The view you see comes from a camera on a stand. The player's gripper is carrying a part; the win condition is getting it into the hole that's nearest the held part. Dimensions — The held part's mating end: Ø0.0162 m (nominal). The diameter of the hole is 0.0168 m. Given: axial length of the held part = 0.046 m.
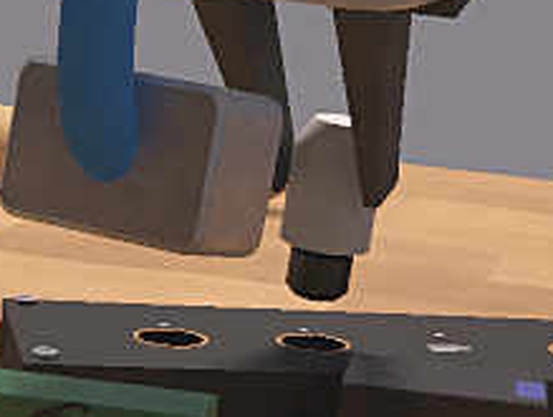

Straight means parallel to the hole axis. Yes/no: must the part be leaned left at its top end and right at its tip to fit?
yes

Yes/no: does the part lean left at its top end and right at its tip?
no
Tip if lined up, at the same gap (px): (317, 296)

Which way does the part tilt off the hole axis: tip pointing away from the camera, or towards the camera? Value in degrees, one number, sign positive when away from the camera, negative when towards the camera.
2
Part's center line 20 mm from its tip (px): (327, 220)
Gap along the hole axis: 12.1 mm
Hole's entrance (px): (313, 342)

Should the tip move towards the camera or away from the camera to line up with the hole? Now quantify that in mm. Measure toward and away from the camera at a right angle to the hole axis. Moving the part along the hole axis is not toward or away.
Hard to tell from this view: probably between 5.0 mm towards and 7.0 mm away. I'd look again from closer, or from another side.
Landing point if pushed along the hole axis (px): (310, 341)
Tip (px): (314, 295)
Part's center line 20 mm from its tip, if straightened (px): (322, 218)
